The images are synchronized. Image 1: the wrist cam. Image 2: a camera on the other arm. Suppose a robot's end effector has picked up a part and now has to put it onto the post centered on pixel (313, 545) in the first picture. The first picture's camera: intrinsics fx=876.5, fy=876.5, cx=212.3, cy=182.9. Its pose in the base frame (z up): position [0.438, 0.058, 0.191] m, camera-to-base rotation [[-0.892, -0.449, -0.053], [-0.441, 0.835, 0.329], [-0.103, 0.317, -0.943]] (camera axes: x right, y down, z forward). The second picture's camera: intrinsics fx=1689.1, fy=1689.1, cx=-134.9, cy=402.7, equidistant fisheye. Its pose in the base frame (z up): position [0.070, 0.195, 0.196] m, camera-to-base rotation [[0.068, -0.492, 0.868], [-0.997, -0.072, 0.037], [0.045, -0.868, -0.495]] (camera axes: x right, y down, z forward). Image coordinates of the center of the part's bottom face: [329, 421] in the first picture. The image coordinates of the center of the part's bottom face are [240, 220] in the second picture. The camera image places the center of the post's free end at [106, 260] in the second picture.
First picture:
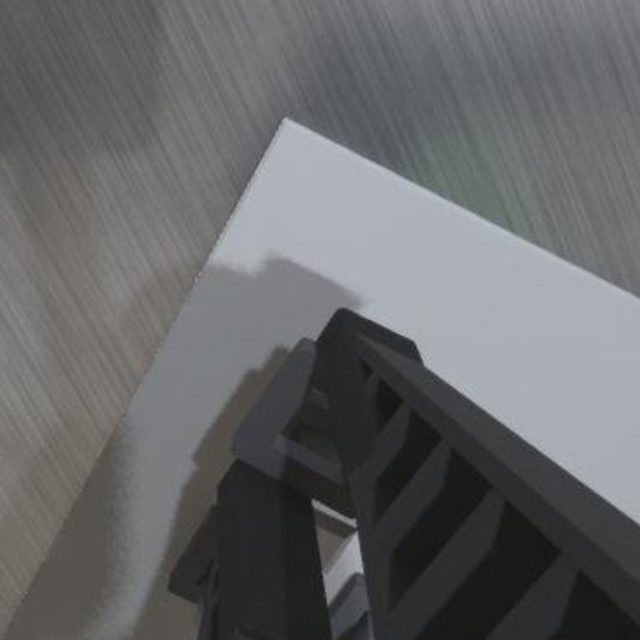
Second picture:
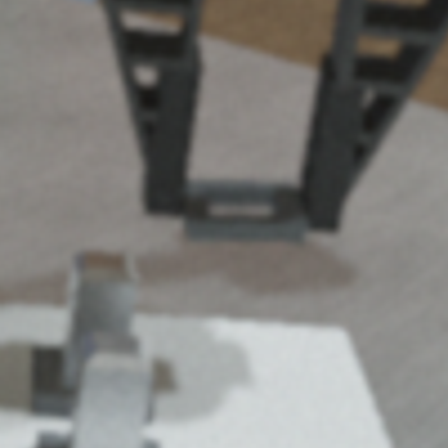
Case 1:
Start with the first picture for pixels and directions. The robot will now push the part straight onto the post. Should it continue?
Not yet. Swing the part's rear end 4° to the right and 3° nearer to the camera, pivoting on its leading end. Turn it 2° anticlockwise, as seen from its rear end. Move the part 3 mm to the left and 31 mm further from the camera. Then push it straight on.
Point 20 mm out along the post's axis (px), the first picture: [314, 630]
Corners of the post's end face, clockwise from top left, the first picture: [304, 520], [344, 539], [322, 570], [283, 551]
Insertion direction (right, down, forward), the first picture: [0.10, -0.32, 0.94]
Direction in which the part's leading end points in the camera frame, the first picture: [0.17, -0.37, 0.91]
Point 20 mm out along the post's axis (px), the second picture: [116, 168]
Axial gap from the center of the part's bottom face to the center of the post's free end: 6 mm
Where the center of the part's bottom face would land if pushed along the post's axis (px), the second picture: [236, 246]
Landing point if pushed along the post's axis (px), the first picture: [329, 402]
